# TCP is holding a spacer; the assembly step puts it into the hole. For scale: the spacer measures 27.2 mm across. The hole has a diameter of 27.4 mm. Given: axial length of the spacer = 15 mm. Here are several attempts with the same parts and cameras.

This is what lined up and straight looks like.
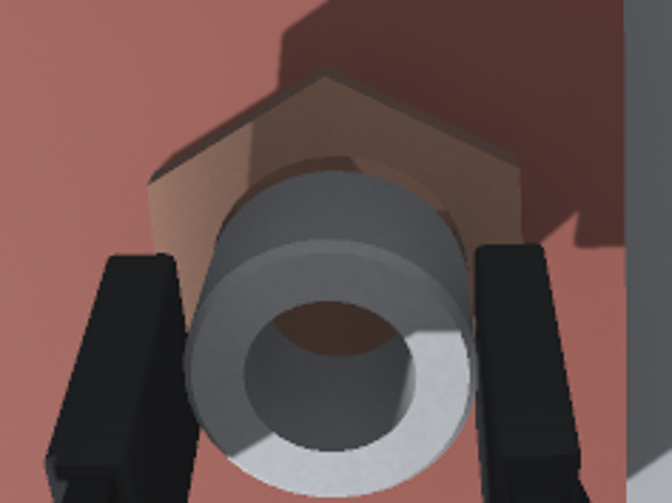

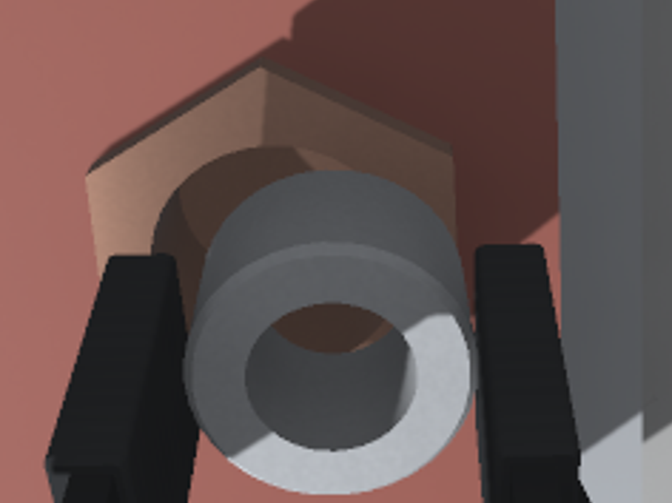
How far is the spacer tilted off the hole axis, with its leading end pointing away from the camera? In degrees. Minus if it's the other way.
-0.4
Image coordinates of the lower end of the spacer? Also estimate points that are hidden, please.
(333, 287)
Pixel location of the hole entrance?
(277, 261)
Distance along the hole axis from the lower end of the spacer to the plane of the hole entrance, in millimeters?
5 mm

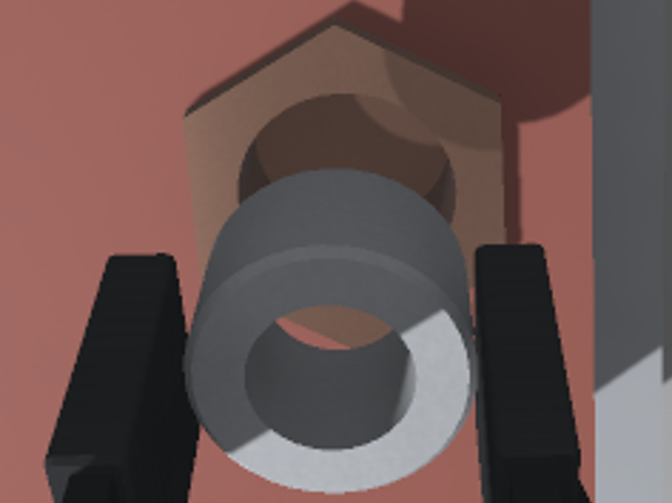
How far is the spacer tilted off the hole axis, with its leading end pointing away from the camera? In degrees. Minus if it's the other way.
-1.9
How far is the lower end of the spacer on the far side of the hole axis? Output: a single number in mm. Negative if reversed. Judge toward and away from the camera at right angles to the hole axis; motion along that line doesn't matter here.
-2
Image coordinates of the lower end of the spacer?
(337, 285)
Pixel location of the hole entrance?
(346, 194)
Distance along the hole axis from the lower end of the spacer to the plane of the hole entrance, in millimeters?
24 mm

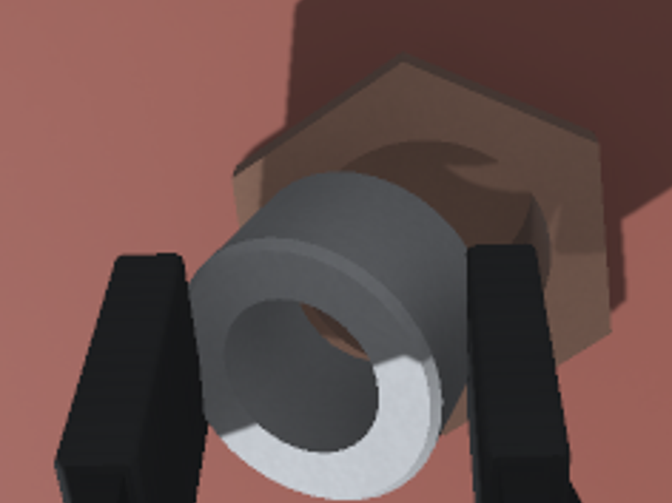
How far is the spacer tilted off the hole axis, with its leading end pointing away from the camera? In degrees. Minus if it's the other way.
-1.3
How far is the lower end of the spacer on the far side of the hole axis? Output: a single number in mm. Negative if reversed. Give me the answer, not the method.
1
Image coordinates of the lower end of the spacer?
(362, 292)
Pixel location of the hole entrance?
(424, 257)
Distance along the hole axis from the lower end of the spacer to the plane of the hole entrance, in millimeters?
6 mm

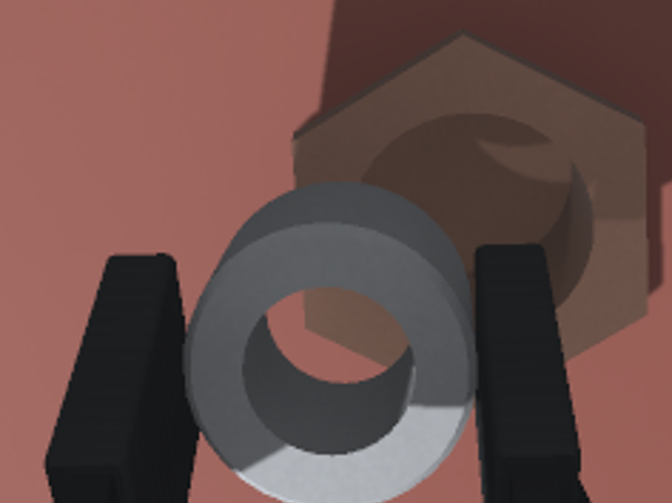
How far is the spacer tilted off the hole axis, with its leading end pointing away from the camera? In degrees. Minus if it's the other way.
6.8
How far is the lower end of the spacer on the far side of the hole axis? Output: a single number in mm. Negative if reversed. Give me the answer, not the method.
4
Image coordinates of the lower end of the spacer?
(341, 309)
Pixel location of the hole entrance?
(471, 229)
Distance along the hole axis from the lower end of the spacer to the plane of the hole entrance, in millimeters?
11 mm
